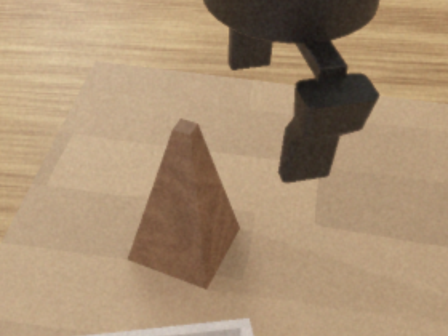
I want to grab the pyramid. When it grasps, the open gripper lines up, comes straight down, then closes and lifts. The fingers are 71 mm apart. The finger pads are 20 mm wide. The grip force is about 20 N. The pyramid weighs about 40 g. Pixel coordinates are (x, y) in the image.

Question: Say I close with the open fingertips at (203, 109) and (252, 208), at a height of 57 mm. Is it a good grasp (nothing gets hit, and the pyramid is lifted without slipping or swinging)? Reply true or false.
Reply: false
